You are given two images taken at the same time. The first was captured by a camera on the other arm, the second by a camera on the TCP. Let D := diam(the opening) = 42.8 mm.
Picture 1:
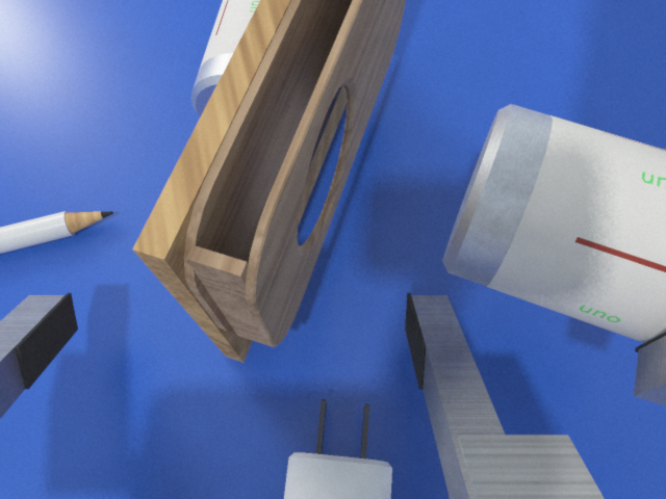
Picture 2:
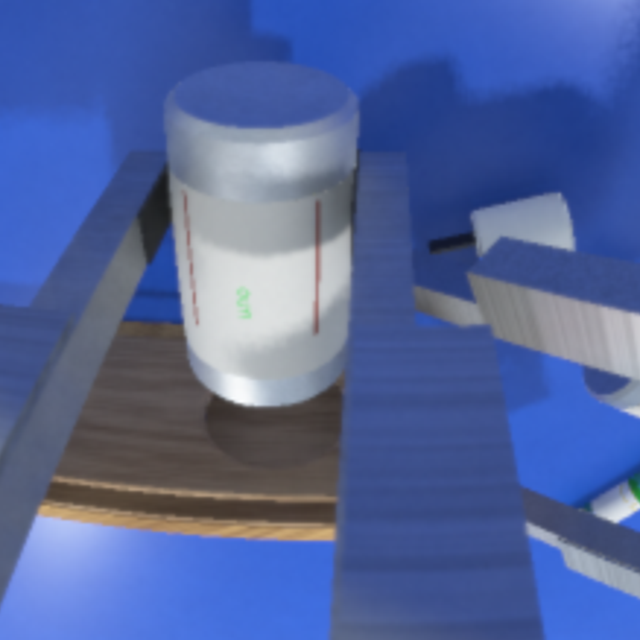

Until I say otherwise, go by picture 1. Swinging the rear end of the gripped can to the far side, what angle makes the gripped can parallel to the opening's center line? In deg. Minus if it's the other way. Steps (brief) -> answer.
If it were straight, the gripped can would be seen about 93° from end-on
It's seen about 92° from end-on
Its rear end leans 93 - 92 = 1° to the near side, so its leading end points to the far side
Answer: +1

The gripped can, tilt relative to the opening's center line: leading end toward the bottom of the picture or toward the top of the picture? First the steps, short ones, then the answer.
Leading end at (469, 187)
30 mm back along its center line: (602, 231)
If it were straight, that would be at (604, 224)
The difference has a component of 7.1 px toward the bottom of the picture
At about 4.65 px/mm, that's 7.1 / 4.65 = 1.5 mm
Its rear end leans asin(1.5 / 30) = 3° that way, so its leading end points toward the top of the picture
Answer: up

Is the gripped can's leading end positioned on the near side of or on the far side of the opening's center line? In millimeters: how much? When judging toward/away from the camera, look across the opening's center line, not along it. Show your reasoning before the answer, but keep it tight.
Picture 1: leading end at (469, 187), opening at (328, 169)
Picture 2: leading end at (268, 354), opening at (276, 409)
Let g be the gap along the axis, d the offset away from picture 1's camera, and s the offset downward in picture 1
s ≈ -4.8 mm
In picture 1 it looks 31.8 mm out along the axis: 0.98 g + 0.18 d = 31.8
In picture 2 it looks 14.1 mm out along the axis: 0.69 g + 0.68 d + 0.25 s = 14.1
Solving: g = 34.8 mm, d = -12.8 mm
Answer: 12.8 mm to the near side
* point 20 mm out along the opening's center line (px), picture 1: (403, 190)
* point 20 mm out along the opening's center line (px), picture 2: (270, 361)
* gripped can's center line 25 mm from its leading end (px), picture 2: (265, 276)
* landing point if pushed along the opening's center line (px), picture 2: (280, 443)
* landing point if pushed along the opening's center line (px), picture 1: (324, 147)
